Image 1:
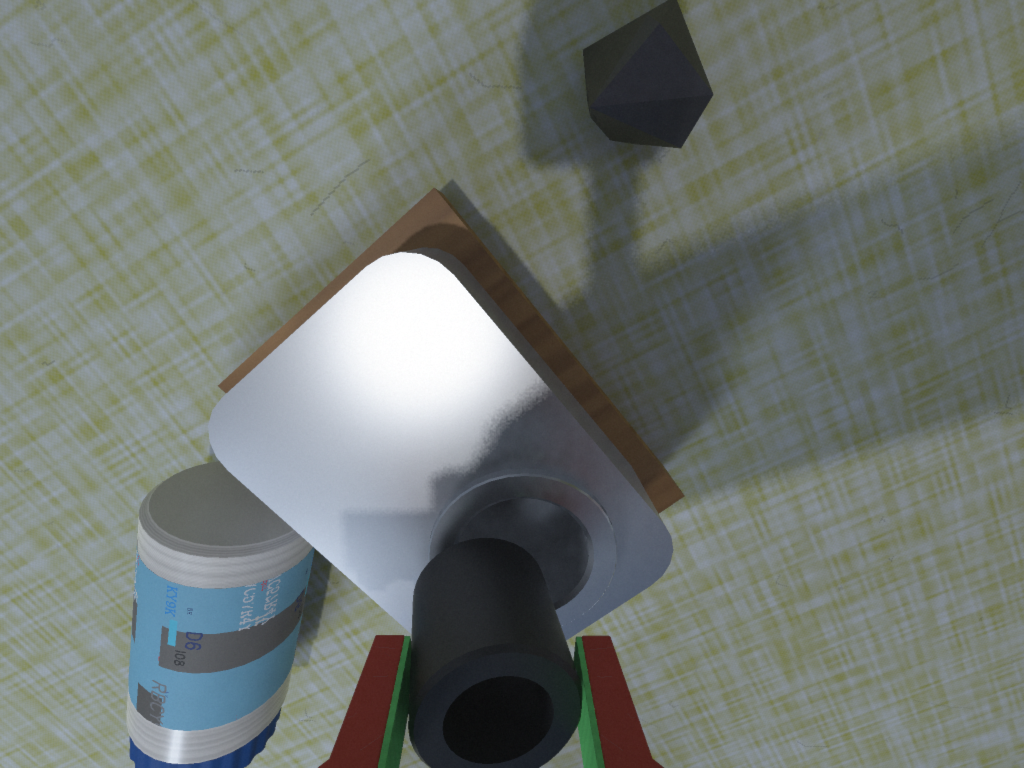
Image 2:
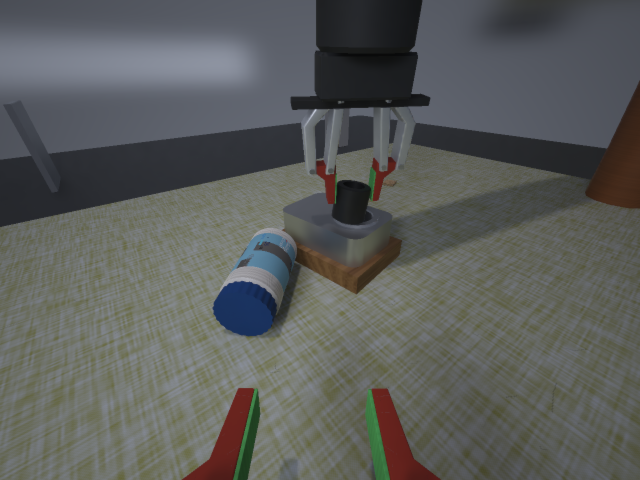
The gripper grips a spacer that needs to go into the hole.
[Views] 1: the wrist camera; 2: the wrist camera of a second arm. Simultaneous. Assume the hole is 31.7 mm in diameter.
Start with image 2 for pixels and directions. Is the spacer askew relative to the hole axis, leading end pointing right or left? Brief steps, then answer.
Leading end at [347, 216]
30 mm back along its center line: [353, 186]
If it were straight, that would be at [349, 186]
The difference has a component of 4.5 px right
At about 1.13 px/mm, that's 4.5 / 1.13 = 4.0 mm
Its rear end leans asin(4.0 / 30) = 8° that way, so its leading end points left
=> Left

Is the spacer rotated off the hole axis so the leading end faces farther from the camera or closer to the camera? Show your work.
If it were straight, the spacer would be seen about 64° from end-on
It's seen about 67° from end-on
Its rear end leans 67 - 64 = 3° farther from the camera, so its leading end points closer to the camera
=> Closer

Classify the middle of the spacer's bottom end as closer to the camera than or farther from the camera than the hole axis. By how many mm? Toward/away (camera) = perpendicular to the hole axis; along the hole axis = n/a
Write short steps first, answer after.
Image 2: leading end at [347, 216], hole at [355, 214]
Image 1: leading end at [480, 595], hole at [522, 559]
Let g be the gap along the axis, d the offset away from image 2's camera, and s the offset to the right in image 2
s ≈ -7.6 mm
In image 2 it looks -2.5 mm out along the axis: 0.9 g + 0.44 d + 0.01 s = -2.5
In image 1 it looks 7.3 mm out along the axis: 0.62 g - 0.74 d + 0.27 s = 7.3
Solving: g = 2.5 mm, d = -10.6 mm
=> Closer, 10.6 mm

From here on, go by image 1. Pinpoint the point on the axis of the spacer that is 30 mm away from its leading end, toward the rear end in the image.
[498, 715]

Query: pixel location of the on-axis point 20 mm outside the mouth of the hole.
[527, 626]

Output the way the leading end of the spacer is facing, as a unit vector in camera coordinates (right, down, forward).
[-0.16, -0.27, 0.95]

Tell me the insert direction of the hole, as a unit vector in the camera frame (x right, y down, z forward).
[-0.01, -0.29, 0.96]

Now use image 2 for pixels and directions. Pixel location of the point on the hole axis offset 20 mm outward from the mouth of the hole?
[357, 195]

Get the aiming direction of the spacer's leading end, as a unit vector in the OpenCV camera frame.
[-0.13, 0.87, 0.48]

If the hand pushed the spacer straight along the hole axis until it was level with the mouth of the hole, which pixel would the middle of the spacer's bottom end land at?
[347, 219]

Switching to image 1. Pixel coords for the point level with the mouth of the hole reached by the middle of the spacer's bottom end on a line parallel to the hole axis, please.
[480, 588]

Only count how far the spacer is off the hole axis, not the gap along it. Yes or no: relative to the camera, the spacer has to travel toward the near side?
Yes

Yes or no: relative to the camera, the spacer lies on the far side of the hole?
Yes

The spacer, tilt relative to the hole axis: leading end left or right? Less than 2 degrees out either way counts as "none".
Left

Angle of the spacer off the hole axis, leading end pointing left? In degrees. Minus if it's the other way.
8
